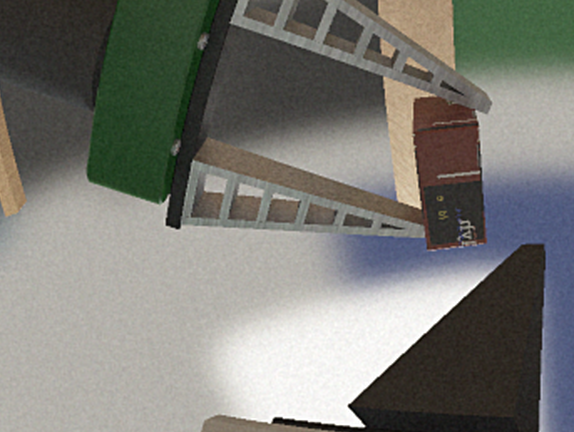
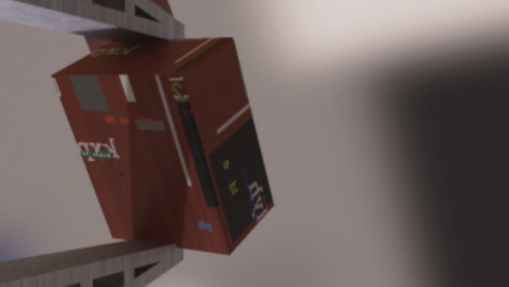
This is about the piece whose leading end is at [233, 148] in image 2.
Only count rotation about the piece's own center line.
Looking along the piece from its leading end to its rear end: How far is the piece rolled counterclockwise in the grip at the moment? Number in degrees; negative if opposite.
28
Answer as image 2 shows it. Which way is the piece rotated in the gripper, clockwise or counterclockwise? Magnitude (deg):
28 degrees counterclockwise
